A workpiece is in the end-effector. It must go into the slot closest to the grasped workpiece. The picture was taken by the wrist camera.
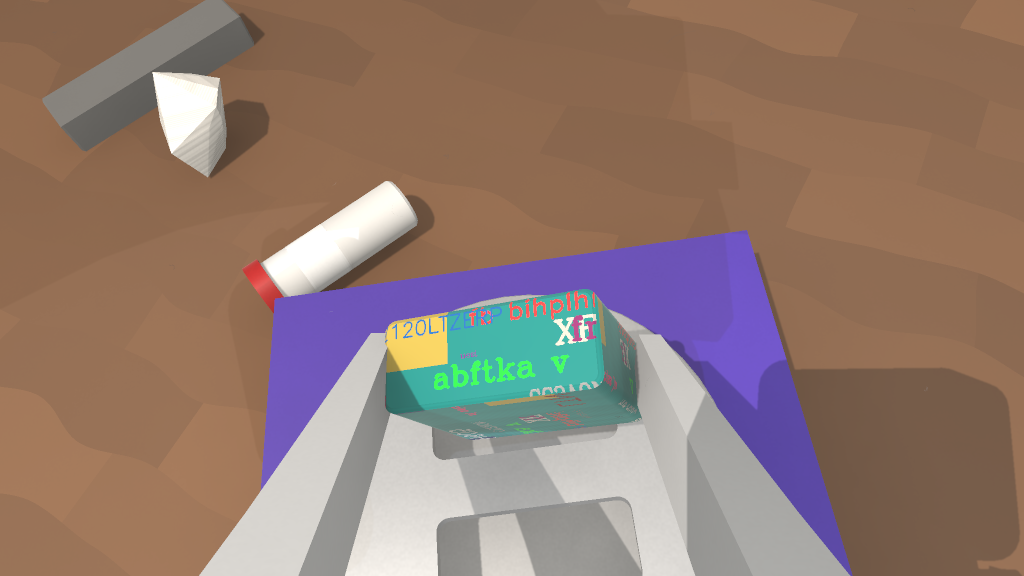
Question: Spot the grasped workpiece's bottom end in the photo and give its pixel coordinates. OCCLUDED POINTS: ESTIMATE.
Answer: (549,391)
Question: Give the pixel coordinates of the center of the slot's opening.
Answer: (521,410)
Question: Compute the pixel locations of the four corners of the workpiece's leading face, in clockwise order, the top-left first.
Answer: (466,368), (635,343), (643,417), (468,437)
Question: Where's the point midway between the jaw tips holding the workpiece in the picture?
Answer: (515,361)
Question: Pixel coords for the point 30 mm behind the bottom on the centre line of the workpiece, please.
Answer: (498,359)
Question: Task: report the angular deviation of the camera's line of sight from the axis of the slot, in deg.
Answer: 22°
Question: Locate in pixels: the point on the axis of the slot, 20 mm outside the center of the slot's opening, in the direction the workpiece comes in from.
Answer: (510,375)
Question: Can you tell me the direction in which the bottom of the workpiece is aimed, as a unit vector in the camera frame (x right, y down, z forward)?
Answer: [0.35, 0.31, 0.88]
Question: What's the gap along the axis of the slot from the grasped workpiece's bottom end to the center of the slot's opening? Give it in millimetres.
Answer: 8.4 mm
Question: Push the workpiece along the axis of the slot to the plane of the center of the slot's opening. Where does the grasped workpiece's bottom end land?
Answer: (552,405)
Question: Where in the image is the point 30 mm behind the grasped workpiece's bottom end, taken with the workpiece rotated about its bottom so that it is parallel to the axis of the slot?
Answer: (536,328)
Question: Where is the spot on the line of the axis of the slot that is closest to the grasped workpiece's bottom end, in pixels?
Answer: (517,396)
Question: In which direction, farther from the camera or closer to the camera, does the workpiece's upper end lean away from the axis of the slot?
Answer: Closer
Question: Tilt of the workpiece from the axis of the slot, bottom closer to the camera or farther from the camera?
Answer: Farther
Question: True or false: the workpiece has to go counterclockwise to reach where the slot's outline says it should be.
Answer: True.
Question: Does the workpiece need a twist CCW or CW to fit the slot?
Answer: It needs a 5° twist CCW.
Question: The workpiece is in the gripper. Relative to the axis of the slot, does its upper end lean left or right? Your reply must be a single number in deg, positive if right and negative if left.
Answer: -16
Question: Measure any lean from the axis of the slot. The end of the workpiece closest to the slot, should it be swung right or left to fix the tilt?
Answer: It should be swung left.
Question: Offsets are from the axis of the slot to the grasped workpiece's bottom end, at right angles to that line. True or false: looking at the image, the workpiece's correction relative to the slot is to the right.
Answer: False
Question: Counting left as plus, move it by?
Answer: 7.0 mm
